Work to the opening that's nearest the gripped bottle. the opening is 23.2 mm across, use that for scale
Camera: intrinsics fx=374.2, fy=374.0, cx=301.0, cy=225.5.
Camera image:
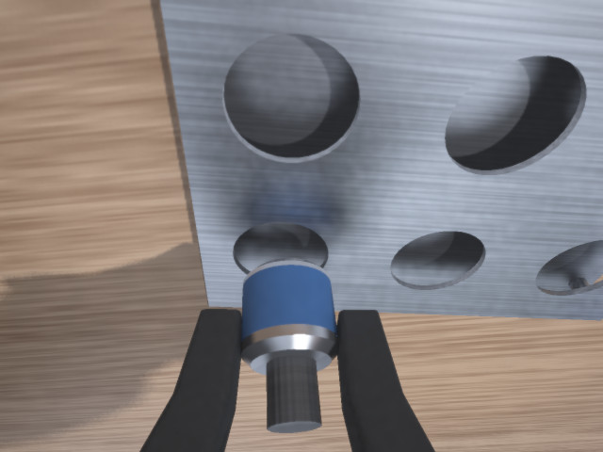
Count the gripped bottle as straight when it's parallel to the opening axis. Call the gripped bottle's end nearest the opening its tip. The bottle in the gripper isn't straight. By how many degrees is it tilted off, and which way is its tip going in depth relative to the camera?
6°, tip toward the camera

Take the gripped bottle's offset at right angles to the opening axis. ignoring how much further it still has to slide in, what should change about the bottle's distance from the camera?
make it closer

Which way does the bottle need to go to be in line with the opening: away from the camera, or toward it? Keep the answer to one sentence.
It needs to go toward the camera.

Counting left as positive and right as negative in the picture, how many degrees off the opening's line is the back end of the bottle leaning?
-4°

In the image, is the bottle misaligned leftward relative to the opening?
No

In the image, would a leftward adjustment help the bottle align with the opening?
Yes

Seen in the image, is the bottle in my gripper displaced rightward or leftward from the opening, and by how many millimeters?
Rightward, 2 mm
